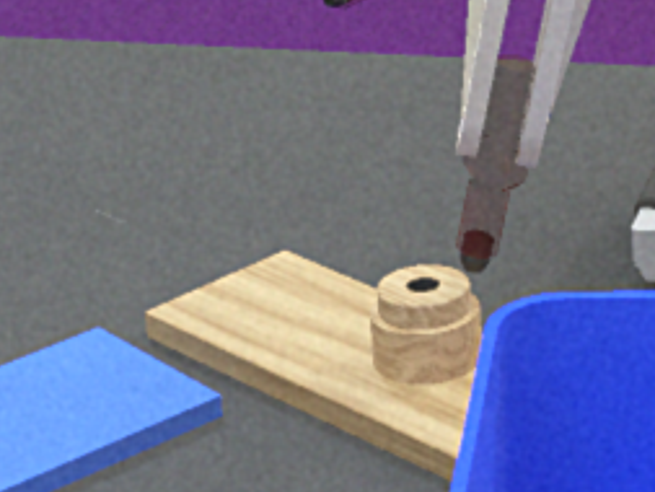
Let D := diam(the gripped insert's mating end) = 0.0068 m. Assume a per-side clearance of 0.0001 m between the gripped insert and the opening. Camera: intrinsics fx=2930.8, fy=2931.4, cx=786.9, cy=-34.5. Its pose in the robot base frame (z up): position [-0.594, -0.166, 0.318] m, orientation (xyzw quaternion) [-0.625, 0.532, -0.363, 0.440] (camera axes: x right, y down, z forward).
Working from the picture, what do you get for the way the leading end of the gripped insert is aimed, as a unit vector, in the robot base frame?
[-0.04, 0.23, -0.97]
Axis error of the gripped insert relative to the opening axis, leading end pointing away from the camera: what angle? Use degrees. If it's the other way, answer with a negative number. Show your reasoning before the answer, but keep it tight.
If it were straight, the gripped insert would be seen about 64° from end-on
It's seen about 63° from end-on
Its tail end leans 64 - 63 = 1° toward the camera, so its leading end points away from the camera
So: +1
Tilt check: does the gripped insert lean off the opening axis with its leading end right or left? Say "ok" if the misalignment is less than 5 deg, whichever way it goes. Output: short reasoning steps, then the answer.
Leading end at (472, 268)
50 mm back along its center line: (514, 66)
If it were straight, that would be at (460, 60)
The difference has a component of 53.1 px right
At about 4.63 px/mm, that's 53.1 / 4.63 = 11.5 mm
Its tail end leans asin(11.5 / 50) = 13° that way, so its leading end points left
So: left
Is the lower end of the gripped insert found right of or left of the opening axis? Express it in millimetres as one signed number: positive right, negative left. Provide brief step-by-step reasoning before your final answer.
Leading end at (472, 268), opening at (423, 284)
Gap along the axis ≈ 2.6 mm
Pushed straight in, it lands at (473, 278)
Its miss has a component of 50.4 px right
Scale that way ≈ 4.52 px/mm
Offset = 50.4 / 4.52 = 11.2 mm
So: +11.2
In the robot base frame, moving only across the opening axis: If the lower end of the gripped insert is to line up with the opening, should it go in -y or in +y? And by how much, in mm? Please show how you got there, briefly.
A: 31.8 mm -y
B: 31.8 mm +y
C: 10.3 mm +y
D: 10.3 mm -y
Move right ≈ -11.2 mm, along [0.30, -0.95, 0.00]
Move away from the camera ≈ -1.2 mm, along [0.95, 0.30, 0.00]
y: -11.2 × -0.95 + -1.2 × 0.3 = 10.3 mm
So: C
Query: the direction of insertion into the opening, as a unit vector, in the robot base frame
[0.00, 0.00, -1.00]
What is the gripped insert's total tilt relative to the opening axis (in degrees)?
13 deg
